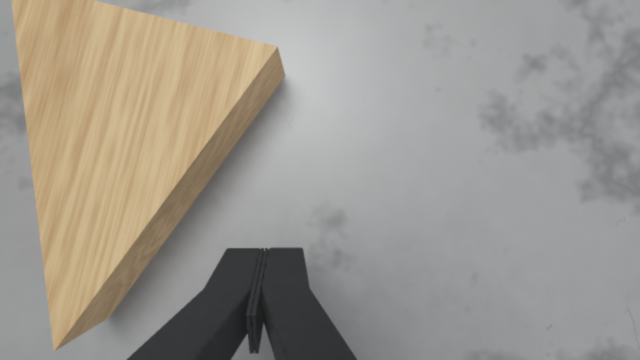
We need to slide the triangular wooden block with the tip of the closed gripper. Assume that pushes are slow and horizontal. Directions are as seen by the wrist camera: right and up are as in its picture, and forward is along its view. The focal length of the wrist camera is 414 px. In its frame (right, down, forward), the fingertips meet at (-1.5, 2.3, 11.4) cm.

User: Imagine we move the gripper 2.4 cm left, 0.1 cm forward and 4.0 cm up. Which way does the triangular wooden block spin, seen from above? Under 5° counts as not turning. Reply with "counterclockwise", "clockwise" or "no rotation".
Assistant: counterclockwise
